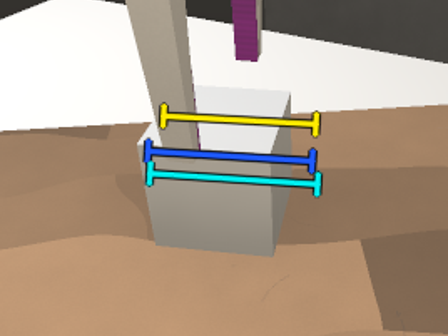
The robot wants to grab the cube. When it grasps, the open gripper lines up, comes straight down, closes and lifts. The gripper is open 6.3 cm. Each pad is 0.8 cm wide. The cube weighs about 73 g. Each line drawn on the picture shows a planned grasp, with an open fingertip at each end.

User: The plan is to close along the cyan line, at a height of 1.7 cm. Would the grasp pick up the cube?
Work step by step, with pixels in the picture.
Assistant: Open fingertips: [150, 173] and [317, 184]
Way in: clear.
The fingers overlap it by 2.6 cm from their tips.
Width at the pads: 4.3 cm
Once gripped, the pads press on it head-on.
Weight: about 73 g
Center of mass: [224, 167], 0.1 cm horizontally from the middle of where it's gripped
The pads can hold that.
Answer: Yes
